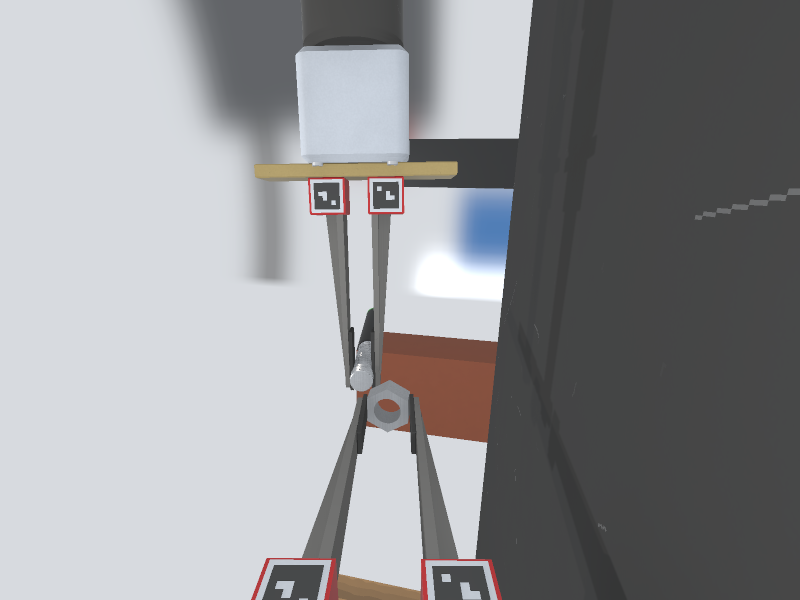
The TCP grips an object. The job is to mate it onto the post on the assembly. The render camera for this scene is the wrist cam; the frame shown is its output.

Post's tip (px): (361, 381)
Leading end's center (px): (390, 400)
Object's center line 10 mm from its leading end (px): (387, 410)
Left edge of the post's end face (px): (349, 380)
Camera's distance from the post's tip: 20.1 cm
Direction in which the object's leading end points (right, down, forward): [0.14, -0.25, 0.96]
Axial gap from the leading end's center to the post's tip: 8.4 mm
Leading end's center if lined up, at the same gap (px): (359, 389)
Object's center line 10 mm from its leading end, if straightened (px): (389, 411)
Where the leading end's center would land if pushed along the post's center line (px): (390, 392)
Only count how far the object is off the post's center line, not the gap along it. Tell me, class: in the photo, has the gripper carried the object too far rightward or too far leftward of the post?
It has carried it too far rightward.
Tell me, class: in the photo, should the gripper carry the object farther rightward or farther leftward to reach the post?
It should carry it farther leftward.
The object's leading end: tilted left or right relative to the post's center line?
Right
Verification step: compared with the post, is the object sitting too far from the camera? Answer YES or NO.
YES
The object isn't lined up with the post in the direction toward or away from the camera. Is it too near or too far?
Too far
